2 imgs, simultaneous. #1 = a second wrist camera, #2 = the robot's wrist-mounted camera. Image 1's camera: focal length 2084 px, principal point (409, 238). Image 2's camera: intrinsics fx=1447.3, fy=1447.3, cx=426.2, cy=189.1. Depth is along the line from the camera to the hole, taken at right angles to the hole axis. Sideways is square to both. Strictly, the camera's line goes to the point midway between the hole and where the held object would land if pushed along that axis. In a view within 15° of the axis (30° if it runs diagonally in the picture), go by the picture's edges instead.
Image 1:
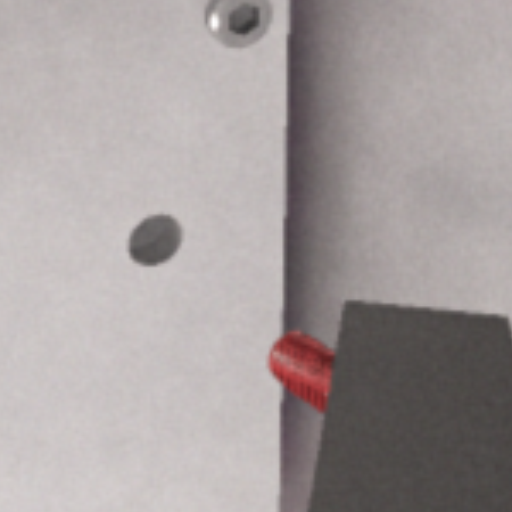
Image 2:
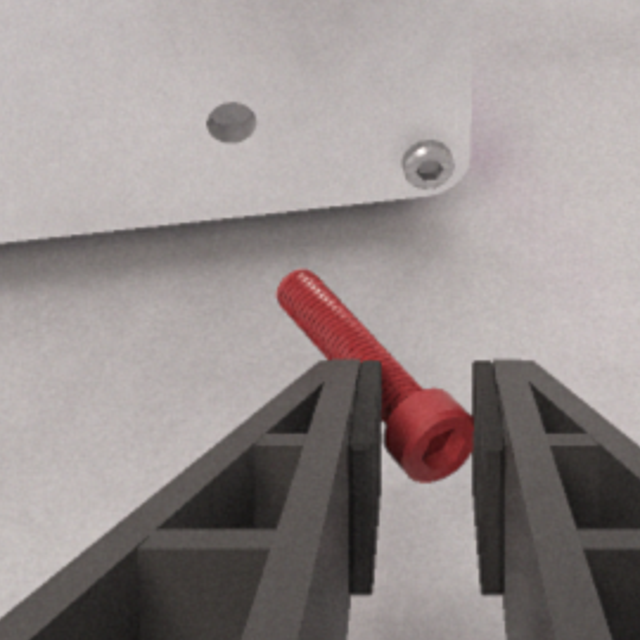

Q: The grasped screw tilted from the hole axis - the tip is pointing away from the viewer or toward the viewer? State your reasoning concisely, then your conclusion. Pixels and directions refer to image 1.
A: Tip at (293, 358)
10 mm back along its center line: (331, 384)
If it were straight, that would be at (345, 419)
The difference has a component of 30.6 px toward the viewer
At about 8.6 px/mm, that's 30.6 / 8.6 = 3.6 mm
Its back end leans asin(3.6 / 10) = 21° that way, so its tip points away from the viewer
=> away
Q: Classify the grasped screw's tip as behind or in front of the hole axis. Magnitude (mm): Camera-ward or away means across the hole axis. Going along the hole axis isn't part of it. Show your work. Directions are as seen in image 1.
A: Image 1: tip at (293, 358), hole at (155, 240)
Image 2: tip at (296, 288), hole at (231, 123)
Let g be the gap along the axis, d the offset away from image 1's camera, and s the offset to the right in image 1
s ≈ 3.0 mm
In image 1 it looks 15.5 mm out along the axis: 0.61 g + 0.79 d - 0.01 s = 15.5
In image 2 it looks 4.6 mm across the axis (right is positive): -0.85 d + 0.52 s = 4.6
Solving: g = 30.1 mm, d = -3.6 mm
=> in front, 3.6 mm
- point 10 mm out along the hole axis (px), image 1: (195, 290)
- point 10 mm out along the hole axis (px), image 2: (237, 172)
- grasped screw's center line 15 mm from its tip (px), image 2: (365, 364)
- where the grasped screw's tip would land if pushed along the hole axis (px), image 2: (271, 123)
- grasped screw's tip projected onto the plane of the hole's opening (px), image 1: (161, 198)
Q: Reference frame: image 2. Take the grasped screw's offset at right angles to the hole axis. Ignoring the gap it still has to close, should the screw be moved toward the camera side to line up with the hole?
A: Yes
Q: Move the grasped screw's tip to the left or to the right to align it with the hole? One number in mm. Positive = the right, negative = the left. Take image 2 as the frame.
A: -4.6
